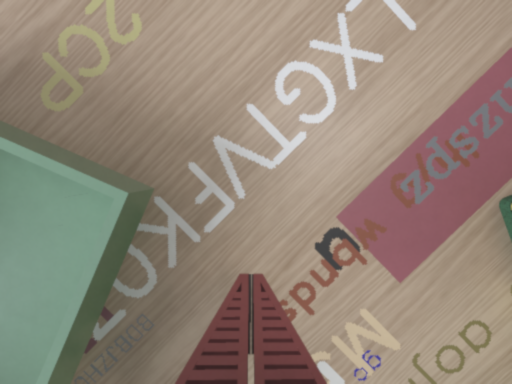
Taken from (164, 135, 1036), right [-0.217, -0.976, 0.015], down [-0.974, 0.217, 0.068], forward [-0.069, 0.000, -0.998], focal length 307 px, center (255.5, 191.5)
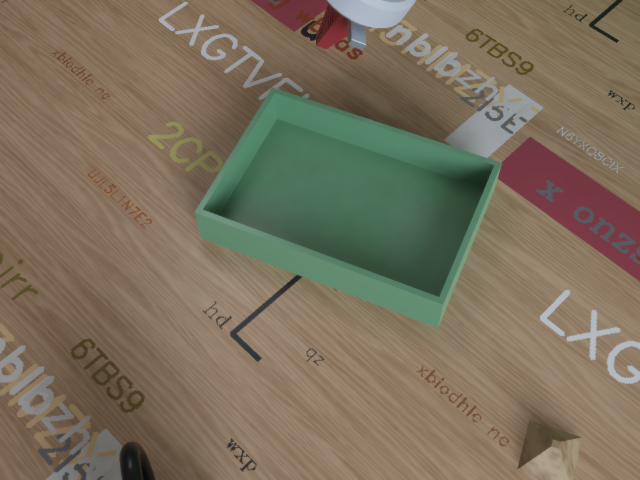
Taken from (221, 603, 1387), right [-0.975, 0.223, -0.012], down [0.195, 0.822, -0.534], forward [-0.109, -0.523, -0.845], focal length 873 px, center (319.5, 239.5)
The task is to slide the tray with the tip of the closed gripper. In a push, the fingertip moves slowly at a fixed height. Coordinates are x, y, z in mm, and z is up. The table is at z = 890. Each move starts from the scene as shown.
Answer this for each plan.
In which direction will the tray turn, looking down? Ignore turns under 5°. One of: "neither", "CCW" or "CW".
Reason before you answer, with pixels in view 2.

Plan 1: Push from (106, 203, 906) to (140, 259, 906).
Center of mass: (350, 205)
Path: (359, 108) to (332, 178)
Looking along the push, its line passes 17 mm right of the center of mass.
Pushing on the right turns it counterclockwise.
Answer: CCW

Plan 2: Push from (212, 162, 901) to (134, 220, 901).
Center of mass: (350, 205)
Path: (206, 96) to (327, 137)
Looking along the push, its line passes 47 mm left of the center of mass.
Pushing on the left turns it clockwise.
Answer: CW

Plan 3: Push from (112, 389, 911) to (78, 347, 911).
Center of mass: (350, 205)
Path: (426, 334) to (459, 263)
Looking along the push, its line passes 84 mm right of the center of mass.
Pushing on the right turns it counterclockwise.
Answer: CCW

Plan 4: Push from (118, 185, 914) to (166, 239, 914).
Center of mass: (350, 205)
Path: (338, 85) to (288, 155)
Looking along the push, its line passes 52 mm right of the center of mass.
Pushing on the right turns it counterclockwise.
Answer: CCW

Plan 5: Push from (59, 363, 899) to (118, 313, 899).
Center of mass: (350, 205)
Path: (494, 288) to (384, 242)
Looking along the push, its line passes 16 mm left of the center of mass.
Pushing on the left turns it clockwise.
Answer: CW
